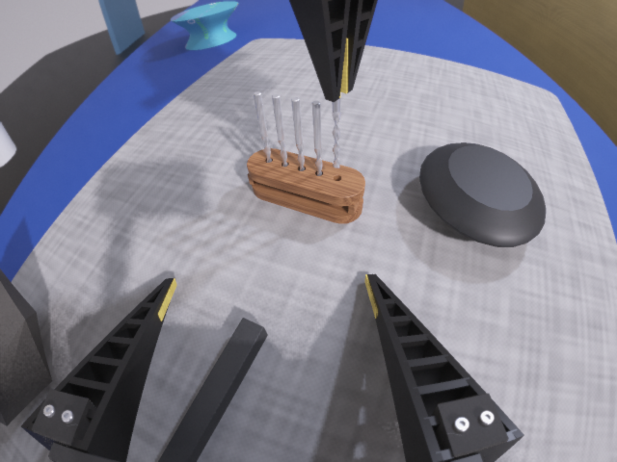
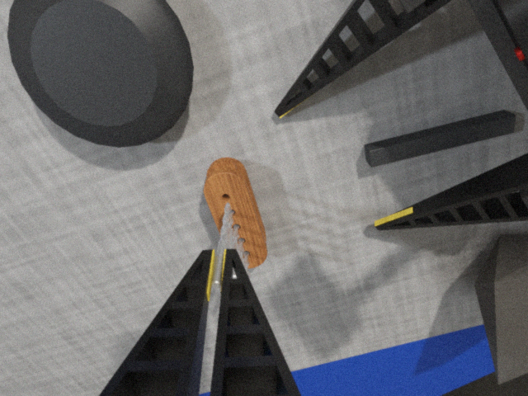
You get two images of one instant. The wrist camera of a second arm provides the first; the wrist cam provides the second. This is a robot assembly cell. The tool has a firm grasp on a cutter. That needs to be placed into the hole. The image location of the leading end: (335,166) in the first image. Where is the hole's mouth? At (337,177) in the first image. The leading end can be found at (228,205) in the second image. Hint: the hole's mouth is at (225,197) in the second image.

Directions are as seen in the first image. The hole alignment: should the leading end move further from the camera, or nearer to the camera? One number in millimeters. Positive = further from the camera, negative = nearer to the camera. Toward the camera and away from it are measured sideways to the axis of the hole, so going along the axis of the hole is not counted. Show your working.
The first image: leading end at (335,166), hole at (337,177)
The second image: leading end at (228,205), hole at (225,197)
Let g be the gap along the axis, d the offset away from the first image's camera, and s the offset to the right in the first image
s ≈ -0.7 mm
In the first image it looks 5.3 mm out along the axis: 0.73 g + 0.68 d = 5.3
In the second image it looks 2.0 mm across the axis (right is positive): -0.72 d - 0.69 s = 2.0
Solving: g = 9.2 mm, d = -2.1 mm
Answer: +2.1
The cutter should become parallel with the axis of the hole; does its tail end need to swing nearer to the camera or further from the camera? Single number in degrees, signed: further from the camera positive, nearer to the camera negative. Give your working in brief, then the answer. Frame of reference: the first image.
Leading end at (335,166)
30 mm back along its center line: (336,111)
If it were straight, that would be at (336,113)
The difference has a component of 1.8 px further from the camera
At about 1.21 px/mm, that's 1.8 / 1.21 = 1.5 mm
Its tail end leans asin(1.5 / 30) = 3° that way, so its leading end points nearer to the camera
Answer: -3
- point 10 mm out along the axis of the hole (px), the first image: (337,162)
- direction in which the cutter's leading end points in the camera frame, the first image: [0.05, 0.65, 0.76]
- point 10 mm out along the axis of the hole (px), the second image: (224,207)
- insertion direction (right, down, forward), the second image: [-0.04, -0.50, 0.87]
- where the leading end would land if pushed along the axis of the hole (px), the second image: (229,196)
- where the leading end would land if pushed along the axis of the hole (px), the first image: (335,180)
